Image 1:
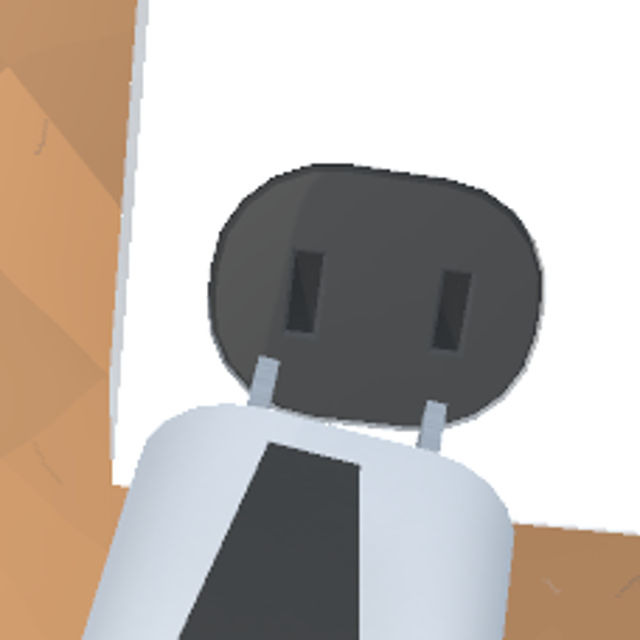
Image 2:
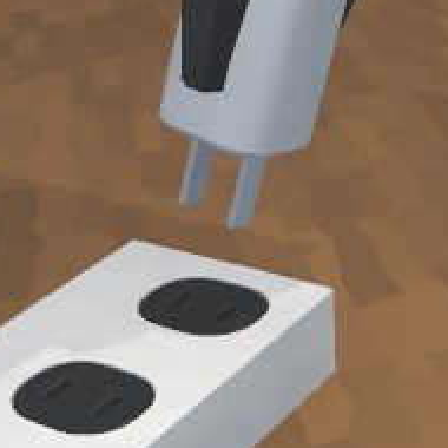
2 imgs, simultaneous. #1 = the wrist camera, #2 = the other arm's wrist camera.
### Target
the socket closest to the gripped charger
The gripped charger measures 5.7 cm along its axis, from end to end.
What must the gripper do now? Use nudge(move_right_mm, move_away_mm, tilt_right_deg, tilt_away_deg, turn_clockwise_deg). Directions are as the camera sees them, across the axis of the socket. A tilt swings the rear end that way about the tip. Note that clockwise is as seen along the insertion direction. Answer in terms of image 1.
nudge(4.7, 2.4, 15, -8, -3)
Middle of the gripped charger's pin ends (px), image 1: x=347, y=410
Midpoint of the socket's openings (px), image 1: x=379, y=303
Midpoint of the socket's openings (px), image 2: x=202, y=305
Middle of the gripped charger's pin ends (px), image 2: x=213, y=215
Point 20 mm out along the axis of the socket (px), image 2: x=195, y=221
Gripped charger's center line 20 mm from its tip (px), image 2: x=235, y=123
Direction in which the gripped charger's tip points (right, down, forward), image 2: [-0.23, 0.85, 0.47]
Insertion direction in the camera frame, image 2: [0.07, 0.83, 0.55]
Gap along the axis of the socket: 22.6 mm
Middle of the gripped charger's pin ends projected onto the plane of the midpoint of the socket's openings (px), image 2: x=221, y=311
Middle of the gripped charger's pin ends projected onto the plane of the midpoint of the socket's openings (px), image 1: x=319, y=290
